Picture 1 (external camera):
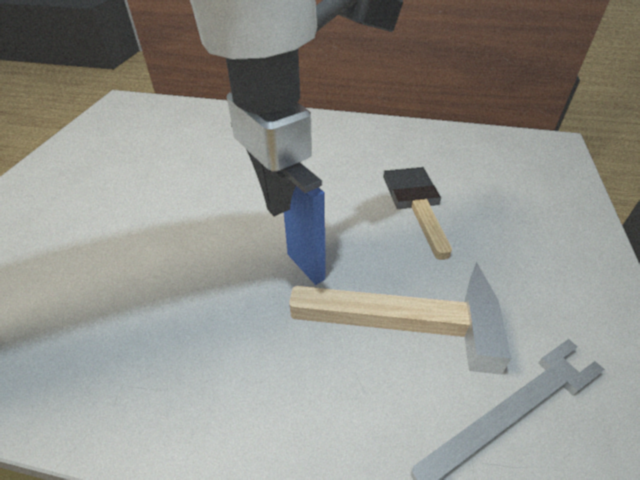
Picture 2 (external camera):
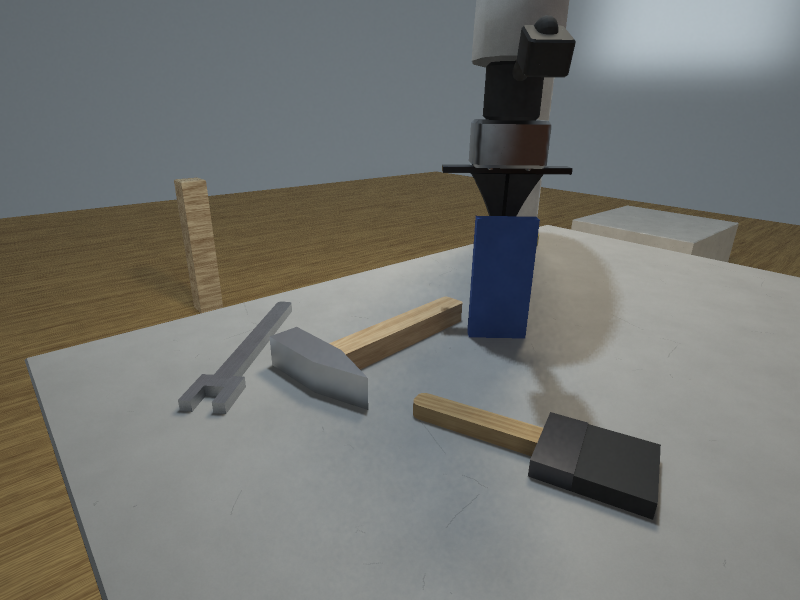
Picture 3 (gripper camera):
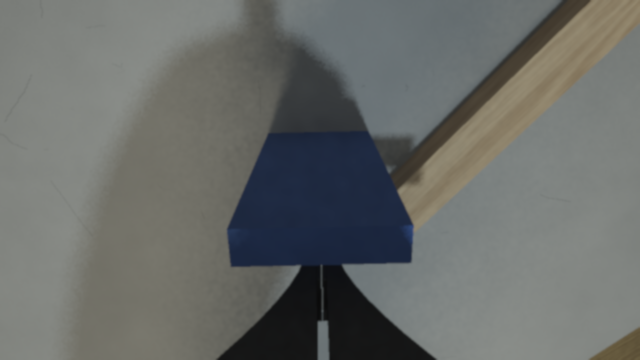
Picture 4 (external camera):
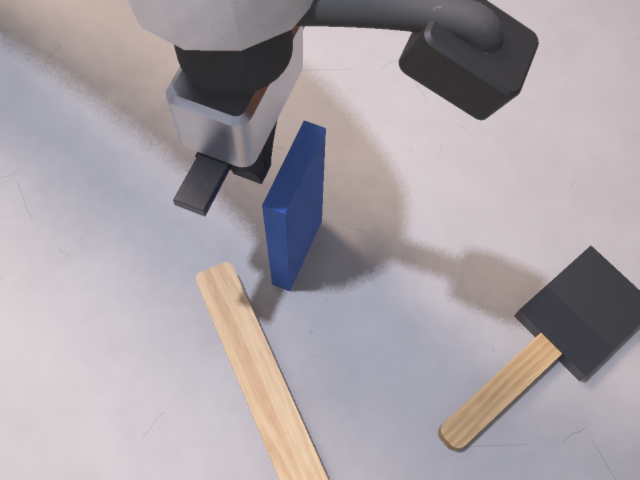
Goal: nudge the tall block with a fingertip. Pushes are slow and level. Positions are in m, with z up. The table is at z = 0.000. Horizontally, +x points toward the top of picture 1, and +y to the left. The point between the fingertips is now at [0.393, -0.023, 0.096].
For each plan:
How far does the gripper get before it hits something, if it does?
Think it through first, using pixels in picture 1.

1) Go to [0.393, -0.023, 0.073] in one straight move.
Path of the gripper's tip: [278, 210] to [280, 228]
Height above the table: 0.096 m to 0.073 m
Nothing is in the way.
Answer: All the way
